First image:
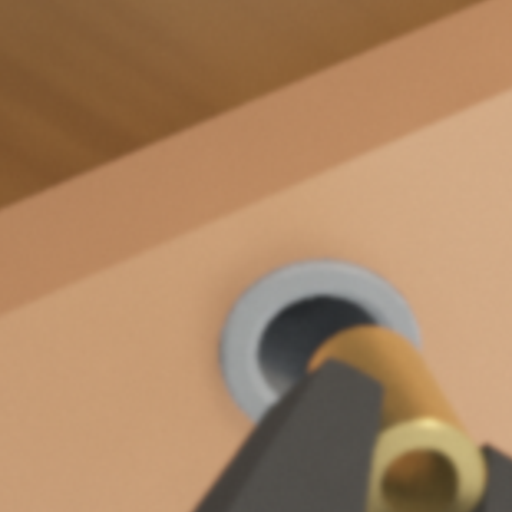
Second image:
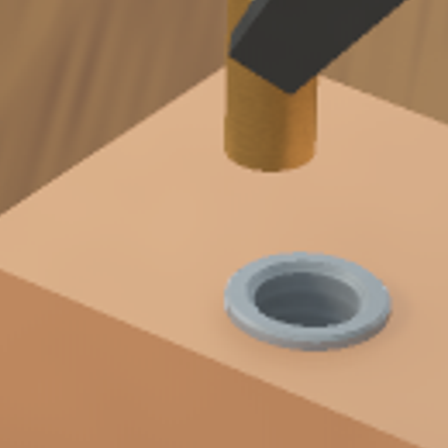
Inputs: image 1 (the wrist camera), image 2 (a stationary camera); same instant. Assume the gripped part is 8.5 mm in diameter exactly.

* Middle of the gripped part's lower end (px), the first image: [368, 381]
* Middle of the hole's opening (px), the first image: [323, 356]
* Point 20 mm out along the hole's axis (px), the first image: [362, 462]
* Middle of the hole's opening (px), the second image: [308, 293]
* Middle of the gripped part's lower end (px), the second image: [269, 149]
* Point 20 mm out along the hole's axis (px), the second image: [321, 109]
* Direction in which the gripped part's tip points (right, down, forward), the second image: [-0.01, 0.85, 0.53]
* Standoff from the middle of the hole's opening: 16.4 mm
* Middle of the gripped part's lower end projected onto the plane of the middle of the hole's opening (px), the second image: [259, 299]
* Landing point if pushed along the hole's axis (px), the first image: [335, 301]
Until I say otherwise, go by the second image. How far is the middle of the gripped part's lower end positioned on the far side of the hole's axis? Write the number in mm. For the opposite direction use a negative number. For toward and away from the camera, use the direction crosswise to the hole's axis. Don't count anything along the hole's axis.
-1.7
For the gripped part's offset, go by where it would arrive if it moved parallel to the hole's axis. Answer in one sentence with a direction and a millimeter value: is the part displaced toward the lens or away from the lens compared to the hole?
It is displaced 1.7 mm toward the lens.
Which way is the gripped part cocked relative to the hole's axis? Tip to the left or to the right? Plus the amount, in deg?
Right, 2.1 degrees
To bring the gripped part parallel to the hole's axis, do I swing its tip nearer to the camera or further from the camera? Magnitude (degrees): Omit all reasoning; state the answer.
Further, 0.7 degrees
